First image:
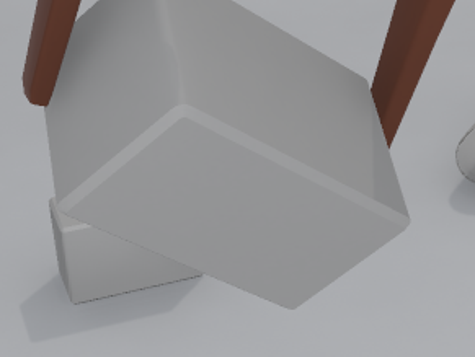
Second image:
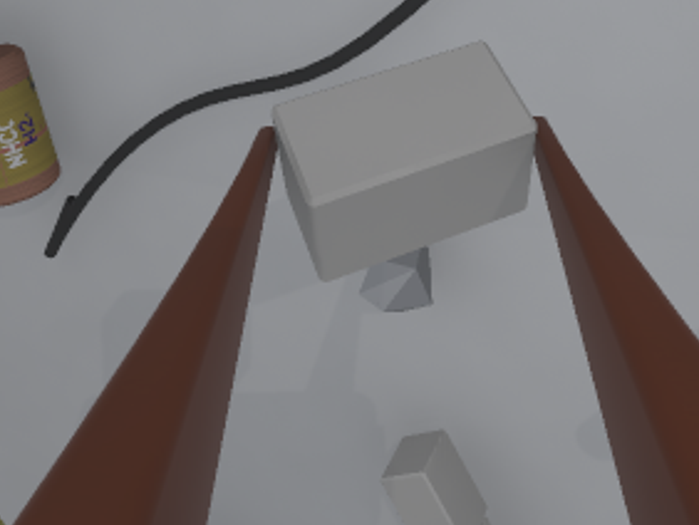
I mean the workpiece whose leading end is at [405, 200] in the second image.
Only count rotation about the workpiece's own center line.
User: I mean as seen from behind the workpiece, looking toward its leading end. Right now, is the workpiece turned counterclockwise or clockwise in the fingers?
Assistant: Counterclockwise
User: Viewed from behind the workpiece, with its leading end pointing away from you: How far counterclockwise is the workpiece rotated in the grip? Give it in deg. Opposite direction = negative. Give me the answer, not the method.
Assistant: 20
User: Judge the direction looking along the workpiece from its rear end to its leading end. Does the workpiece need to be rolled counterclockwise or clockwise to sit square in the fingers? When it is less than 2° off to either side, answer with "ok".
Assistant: Clockwise
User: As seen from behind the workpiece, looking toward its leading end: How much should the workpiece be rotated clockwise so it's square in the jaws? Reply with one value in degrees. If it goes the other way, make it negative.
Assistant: 20
